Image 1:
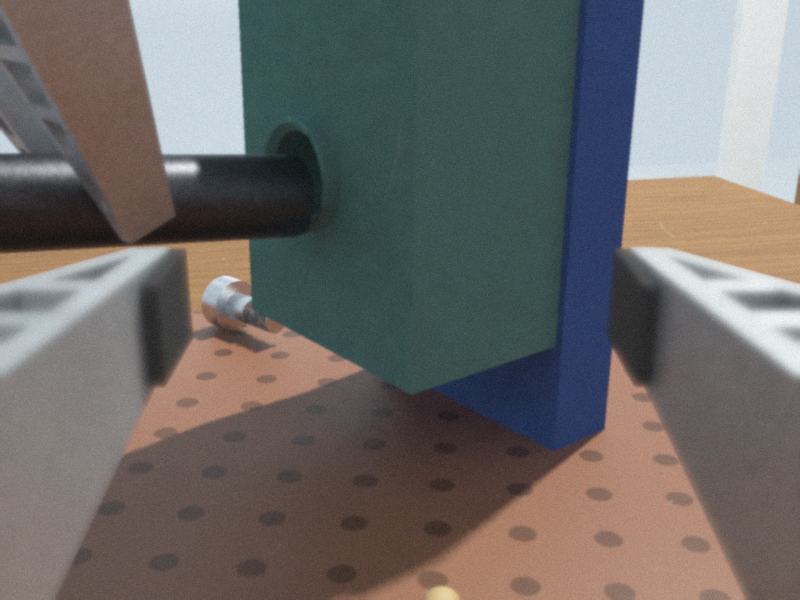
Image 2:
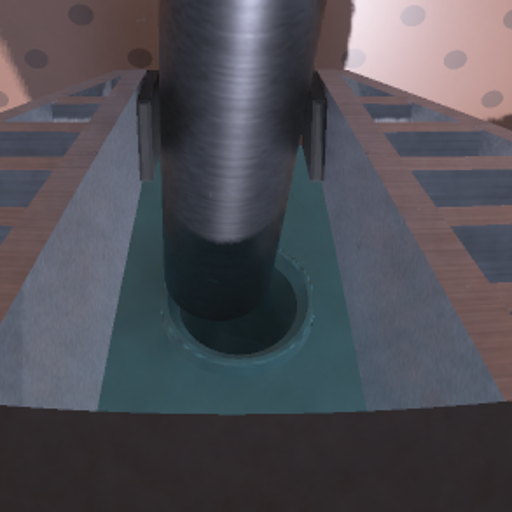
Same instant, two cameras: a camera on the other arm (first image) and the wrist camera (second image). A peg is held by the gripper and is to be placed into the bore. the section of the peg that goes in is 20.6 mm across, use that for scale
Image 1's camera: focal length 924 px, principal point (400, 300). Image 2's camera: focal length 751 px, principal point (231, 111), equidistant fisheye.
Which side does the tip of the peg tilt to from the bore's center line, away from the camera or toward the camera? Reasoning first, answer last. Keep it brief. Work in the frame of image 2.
Tip at (217, 272)
50 mm back along its center line: (233, 94)
If it were straight, that would be at (219, 69)
The difference has a component of 23.4 px toward the camera
At about 4.57 px/mm, that's 23.4 / 4.57 = 5.1 mm
Its rear end leans asin(5.1 / 50) = 6° that way, so its tip points away from the camera
Answer: away
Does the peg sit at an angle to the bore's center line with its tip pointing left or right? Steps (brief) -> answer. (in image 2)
Tip at (217, 272)
50 mm back along its center line: (233, 94)
If it were straight, that would be at (219, 69)
The difference has a component of 15.2 px right
At about 7.07 px/mm, that's 15.2 / 7.07 = 2.1 mm
Its rear end leans asin(2.1 / 50) = 2° that way, so its tip points left
Answer: left
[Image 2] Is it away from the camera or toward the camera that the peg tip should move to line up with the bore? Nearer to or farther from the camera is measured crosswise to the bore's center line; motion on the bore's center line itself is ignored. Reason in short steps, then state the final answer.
Image 2: tip at (217, 272), bore at (238, 297)
Image 1: tip at (292, 196), bore at (292, 176)
Let g be the gap along the axis, d the offset away from image 2's camera, and s the offset to the right in image 2
s ≈ -4.1 mm
In image 2 it looks 4.6 mm out along the axis: 0.55 g + 0.83 d + 0.02 s = 4.6
In image 1 it looks 0.6 mm out along the axis: 0.85 g + 0.13 d + 0.5 s = 0.6
Solving: g = 2.5 mm, d = 4.0 mm
Answer: toward
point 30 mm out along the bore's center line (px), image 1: (183, 191)
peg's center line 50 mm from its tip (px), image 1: (93, 201)
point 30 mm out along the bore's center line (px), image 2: (242, 194)
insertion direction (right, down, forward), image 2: [-0.02, 0.74, 0.67]
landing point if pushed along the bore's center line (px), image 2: (217, 280)
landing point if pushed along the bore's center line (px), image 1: (301, 194)
